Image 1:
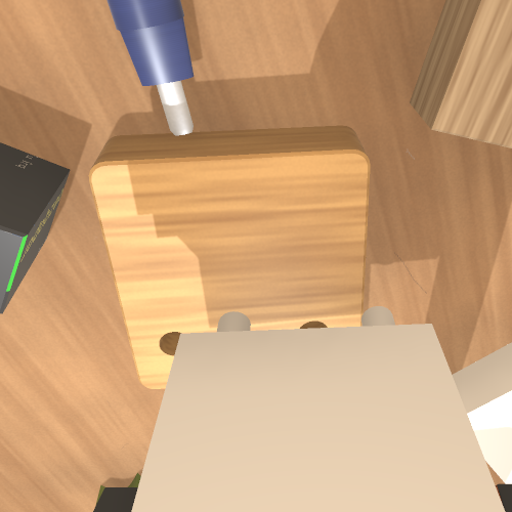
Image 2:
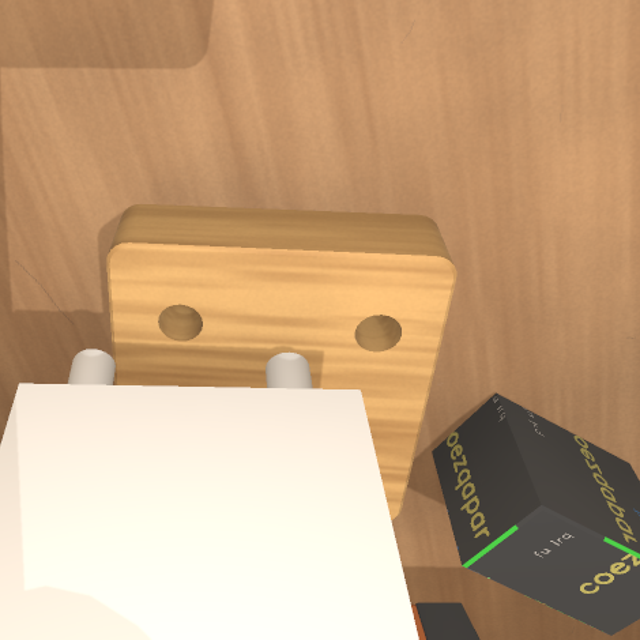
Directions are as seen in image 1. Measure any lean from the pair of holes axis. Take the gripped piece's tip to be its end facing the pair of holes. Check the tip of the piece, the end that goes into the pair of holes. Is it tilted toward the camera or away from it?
Away from it
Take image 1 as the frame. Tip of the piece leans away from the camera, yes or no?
Yes
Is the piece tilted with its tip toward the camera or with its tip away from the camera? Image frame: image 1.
It's tilted 4° with its tip away from the camera.
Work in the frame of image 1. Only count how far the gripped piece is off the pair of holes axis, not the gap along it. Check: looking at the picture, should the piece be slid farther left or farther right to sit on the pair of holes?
Farther left
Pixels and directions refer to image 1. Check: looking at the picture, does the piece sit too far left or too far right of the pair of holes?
Too far right
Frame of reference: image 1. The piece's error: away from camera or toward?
Toward the camera.
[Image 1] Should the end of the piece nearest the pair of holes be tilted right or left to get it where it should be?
left
